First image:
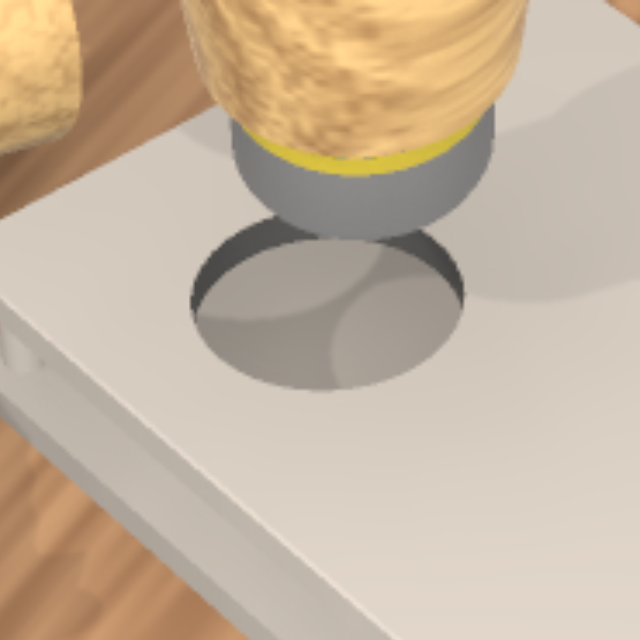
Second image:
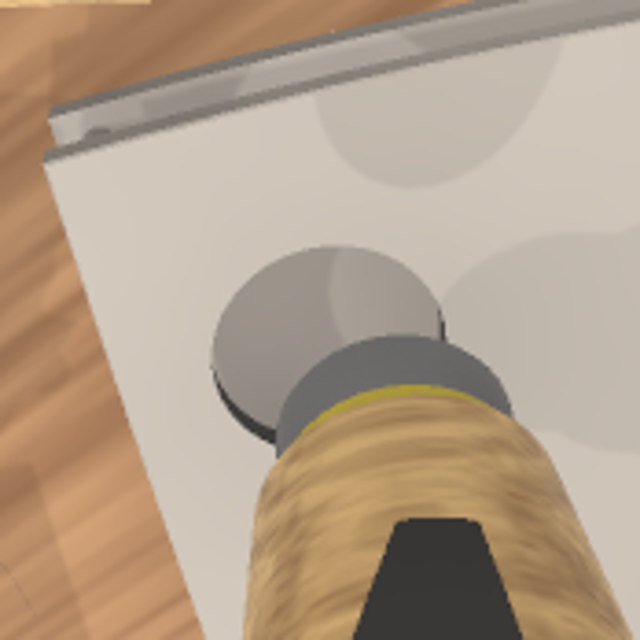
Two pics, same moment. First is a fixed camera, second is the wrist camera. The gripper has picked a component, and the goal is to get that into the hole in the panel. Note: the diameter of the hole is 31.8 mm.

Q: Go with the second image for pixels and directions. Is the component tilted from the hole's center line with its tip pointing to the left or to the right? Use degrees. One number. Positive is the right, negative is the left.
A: 5.0

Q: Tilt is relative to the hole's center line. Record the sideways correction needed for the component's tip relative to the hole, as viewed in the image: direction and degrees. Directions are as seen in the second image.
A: Left, 5.0°
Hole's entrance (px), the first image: (327,296)
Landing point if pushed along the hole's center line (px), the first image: (368,282)

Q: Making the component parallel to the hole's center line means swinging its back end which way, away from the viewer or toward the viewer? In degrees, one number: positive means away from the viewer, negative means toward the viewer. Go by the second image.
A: -5.5
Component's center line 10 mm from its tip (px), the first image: (360,82)

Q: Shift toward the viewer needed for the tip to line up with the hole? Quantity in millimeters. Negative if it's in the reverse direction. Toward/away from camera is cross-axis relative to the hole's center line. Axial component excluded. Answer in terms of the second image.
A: 1.4

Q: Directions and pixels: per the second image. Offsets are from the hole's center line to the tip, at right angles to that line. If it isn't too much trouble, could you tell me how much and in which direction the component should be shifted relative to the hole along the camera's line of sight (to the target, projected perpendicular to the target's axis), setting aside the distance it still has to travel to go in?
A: 1.4 mm toward the camera
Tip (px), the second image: (393,427)
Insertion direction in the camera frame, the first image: [0.02, 0.64, 0.77]
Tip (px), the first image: (363,146)
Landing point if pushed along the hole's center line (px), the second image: (369,351)
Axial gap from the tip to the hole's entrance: 19.7 mm
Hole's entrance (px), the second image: (329,353)
